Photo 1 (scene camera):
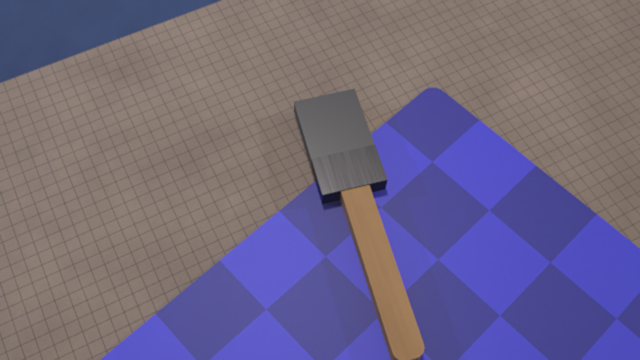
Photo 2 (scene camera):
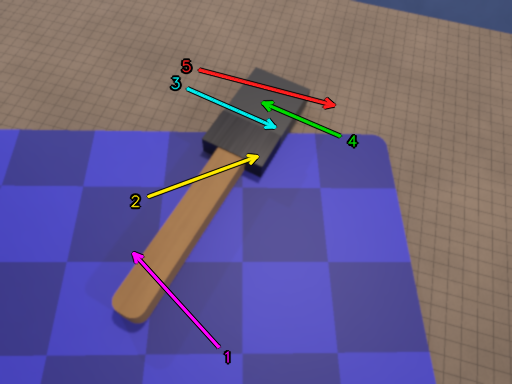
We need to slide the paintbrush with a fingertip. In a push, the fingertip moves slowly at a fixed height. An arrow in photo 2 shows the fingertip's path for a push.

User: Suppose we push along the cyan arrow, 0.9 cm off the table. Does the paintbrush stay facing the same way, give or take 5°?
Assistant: No
